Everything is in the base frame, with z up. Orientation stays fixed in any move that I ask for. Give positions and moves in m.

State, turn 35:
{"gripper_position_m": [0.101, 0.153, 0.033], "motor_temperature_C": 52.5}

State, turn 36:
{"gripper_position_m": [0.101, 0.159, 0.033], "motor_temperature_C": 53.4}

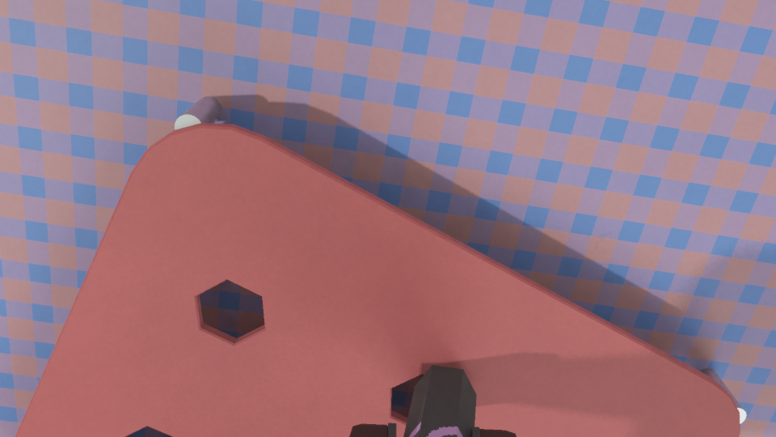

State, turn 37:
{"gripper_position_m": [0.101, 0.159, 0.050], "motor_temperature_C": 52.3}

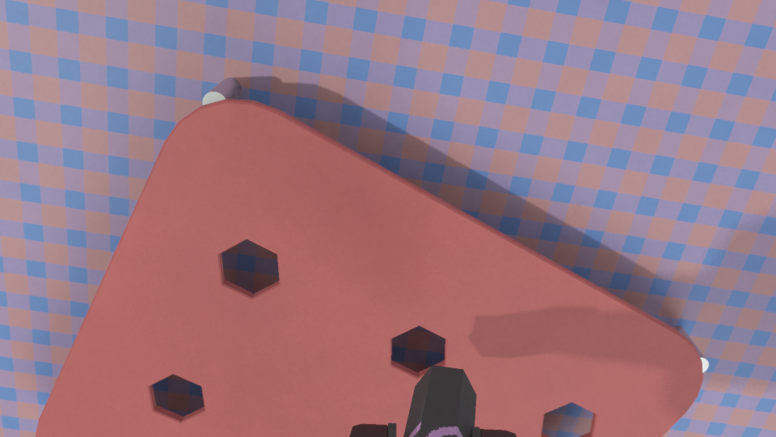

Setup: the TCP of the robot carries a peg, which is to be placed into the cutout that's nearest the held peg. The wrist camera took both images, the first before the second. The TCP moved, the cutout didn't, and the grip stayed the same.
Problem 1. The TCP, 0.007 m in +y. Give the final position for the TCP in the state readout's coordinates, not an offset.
[0.101, 0.166, 0.050]
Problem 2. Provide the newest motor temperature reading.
52.3 C
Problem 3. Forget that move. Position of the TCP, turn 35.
[0.101, 0.153, 0.033]
